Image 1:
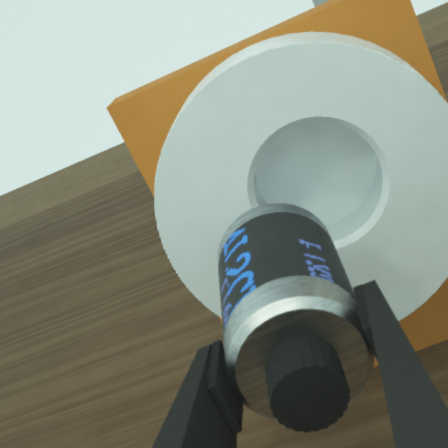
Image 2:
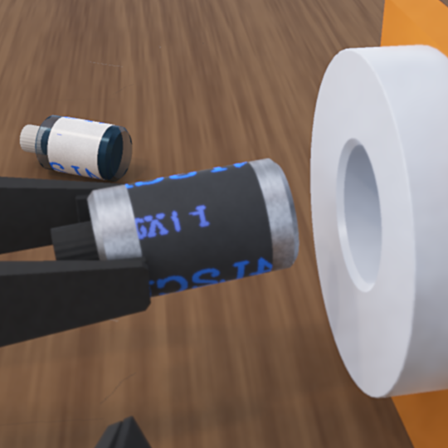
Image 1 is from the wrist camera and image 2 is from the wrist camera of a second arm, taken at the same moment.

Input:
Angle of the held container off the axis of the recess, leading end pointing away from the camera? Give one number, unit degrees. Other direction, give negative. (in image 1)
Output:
-3
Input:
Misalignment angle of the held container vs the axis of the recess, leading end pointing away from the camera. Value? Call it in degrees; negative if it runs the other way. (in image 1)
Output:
-3
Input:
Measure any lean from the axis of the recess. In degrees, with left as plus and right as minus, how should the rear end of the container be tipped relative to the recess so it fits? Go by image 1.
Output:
+6°
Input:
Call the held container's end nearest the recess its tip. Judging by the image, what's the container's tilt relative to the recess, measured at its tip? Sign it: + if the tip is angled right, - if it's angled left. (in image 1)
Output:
-6°
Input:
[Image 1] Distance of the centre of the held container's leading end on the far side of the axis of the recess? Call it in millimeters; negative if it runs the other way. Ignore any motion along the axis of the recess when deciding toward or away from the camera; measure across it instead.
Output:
14
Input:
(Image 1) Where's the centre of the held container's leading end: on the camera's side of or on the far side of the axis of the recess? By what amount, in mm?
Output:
Far side, 14 mm
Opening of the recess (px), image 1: (318, 186)
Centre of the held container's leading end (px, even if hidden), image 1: (275, 253)
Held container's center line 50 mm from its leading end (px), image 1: (297, 347)
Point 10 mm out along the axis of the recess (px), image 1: (320, 197)
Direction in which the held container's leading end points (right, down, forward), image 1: [-0.10, -0.40, 0.91]
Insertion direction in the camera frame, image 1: [0.00, -0.37, 0.93]
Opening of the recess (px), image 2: (357, 215)
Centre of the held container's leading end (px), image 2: (283, 212)
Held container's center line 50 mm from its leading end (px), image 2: (124, 244)
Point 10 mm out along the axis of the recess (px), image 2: (323, 218)
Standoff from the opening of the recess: 17 mm
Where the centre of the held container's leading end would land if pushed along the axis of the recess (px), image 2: (337, 207)
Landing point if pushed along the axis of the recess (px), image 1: (275, 231)
